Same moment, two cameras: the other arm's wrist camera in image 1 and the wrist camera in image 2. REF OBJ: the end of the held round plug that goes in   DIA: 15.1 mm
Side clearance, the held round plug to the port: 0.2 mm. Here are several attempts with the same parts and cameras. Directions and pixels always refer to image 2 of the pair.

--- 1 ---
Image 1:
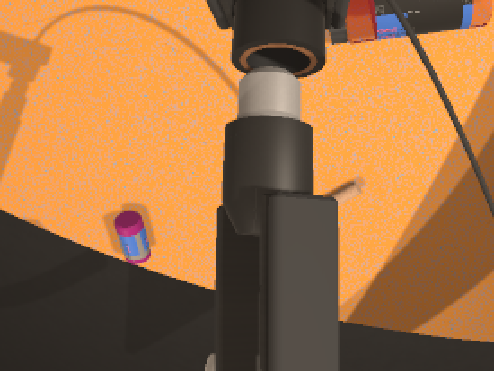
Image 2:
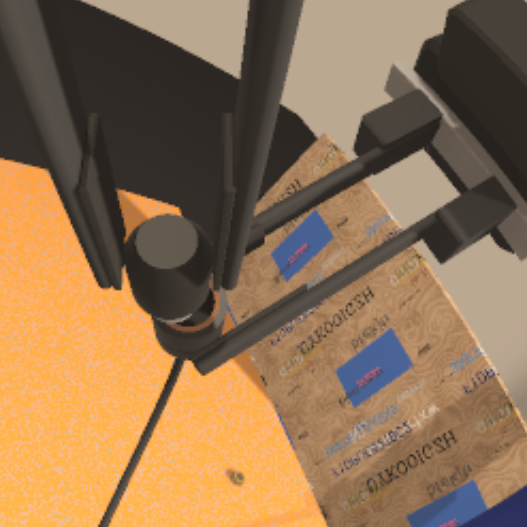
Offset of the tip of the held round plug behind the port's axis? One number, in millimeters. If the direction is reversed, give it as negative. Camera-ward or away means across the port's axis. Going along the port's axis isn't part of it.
-0.1
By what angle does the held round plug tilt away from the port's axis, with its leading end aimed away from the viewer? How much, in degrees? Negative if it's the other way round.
0
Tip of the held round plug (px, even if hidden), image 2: [171, 300]
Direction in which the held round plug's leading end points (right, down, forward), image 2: [-0.02, 0.19, 0.98]

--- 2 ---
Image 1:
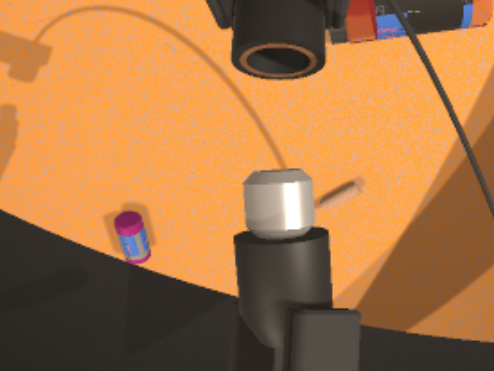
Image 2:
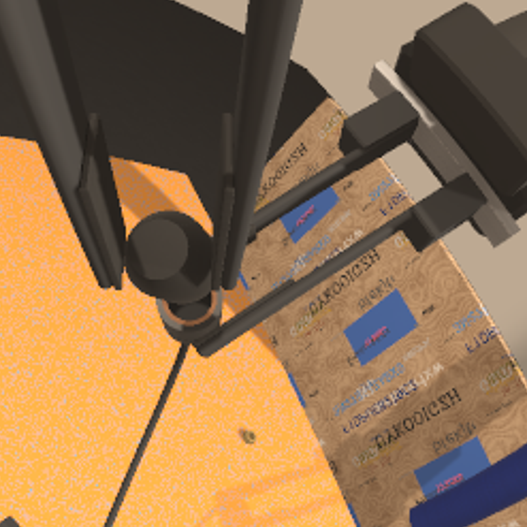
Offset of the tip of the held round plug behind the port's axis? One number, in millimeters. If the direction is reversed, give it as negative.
0.7
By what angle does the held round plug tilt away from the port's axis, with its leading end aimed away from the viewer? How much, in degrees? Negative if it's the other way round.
10
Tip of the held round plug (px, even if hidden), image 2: [193, 271]
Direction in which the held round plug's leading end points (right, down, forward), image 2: [0.19, -0.08, 0.98]

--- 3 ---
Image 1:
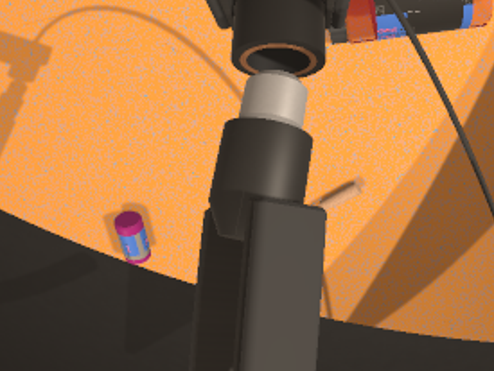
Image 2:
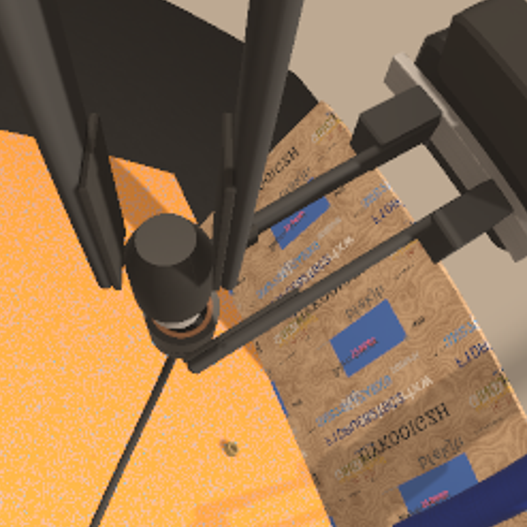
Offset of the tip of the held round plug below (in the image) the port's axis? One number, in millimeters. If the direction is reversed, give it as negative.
1.0
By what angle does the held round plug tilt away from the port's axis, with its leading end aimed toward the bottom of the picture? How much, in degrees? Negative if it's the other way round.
8
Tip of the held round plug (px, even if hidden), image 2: [175, 307]
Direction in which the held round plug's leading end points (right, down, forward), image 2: [0.02, 0.25, 0.97]

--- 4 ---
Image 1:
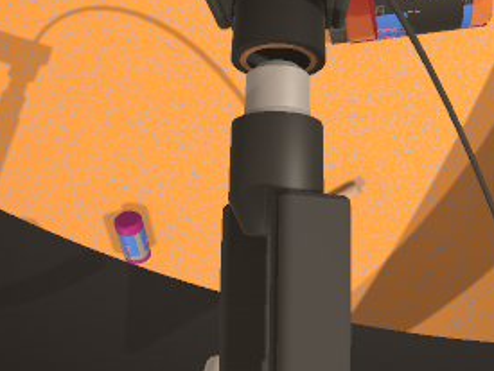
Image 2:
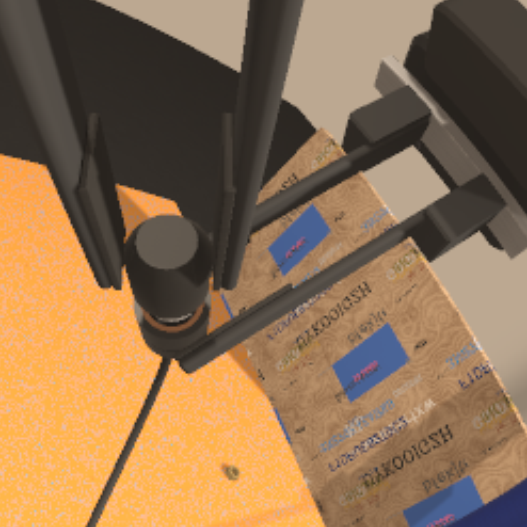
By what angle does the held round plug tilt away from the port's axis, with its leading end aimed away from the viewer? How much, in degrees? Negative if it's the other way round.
0
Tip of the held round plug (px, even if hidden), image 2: [171, 298]
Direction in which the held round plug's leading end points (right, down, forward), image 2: [-0.02, 0.17, 0.98]

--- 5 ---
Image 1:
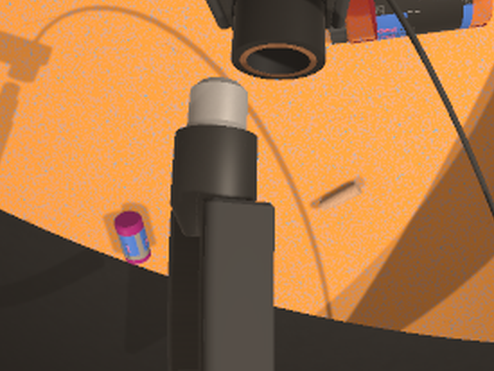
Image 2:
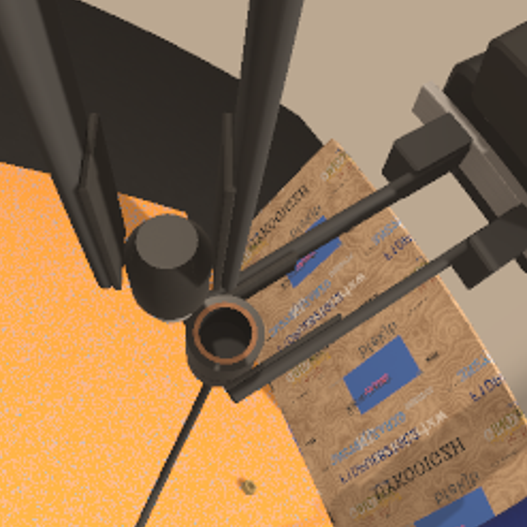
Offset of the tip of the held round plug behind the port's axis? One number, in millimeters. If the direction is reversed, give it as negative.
7.9
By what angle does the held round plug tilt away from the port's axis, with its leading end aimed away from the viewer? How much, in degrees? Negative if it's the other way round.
0
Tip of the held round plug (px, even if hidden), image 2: [171, 300]
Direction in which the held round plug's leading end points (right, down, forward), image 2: [-0.02, 0.19, 0.98]

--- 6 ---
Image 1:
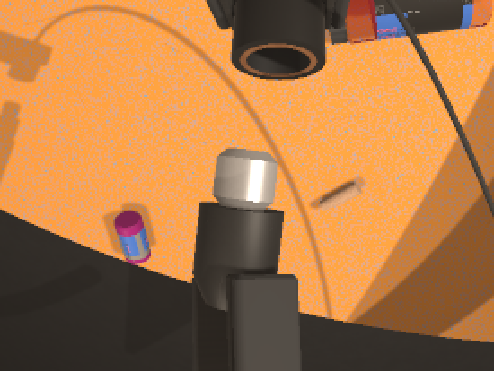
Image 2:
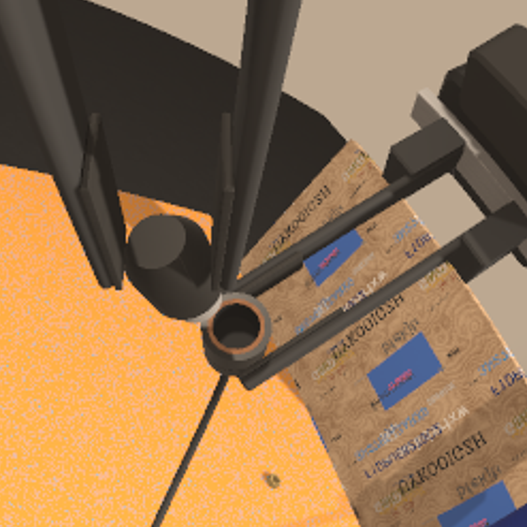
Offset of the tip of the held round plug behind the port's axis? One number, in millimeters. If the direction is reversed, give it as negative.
1.7
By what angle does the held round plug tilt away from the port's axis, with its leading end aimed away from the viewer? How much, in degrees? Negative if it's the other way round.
-1
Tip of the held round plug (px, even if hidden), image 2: [197, 300]
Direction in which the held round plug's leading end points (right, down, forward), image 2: [0.24, 0.19, 0.95]
